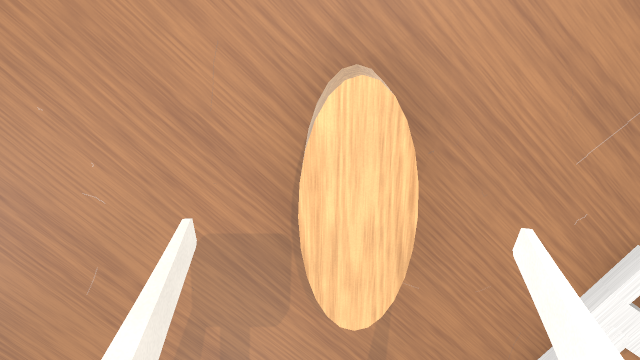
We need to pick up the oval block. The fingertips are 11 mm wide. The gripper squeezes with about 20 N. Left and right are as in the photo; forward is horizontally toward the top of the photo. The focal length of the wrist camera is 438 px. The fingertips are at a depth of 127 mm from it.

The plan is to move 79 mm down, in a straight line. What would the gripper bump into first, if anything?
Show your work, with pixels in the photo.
Path of the gripper's tip: [355, 234] to [344, 151]
Height above the table: 119 mm to 40 mm
Nothing is in the way.
Answer: Nothing
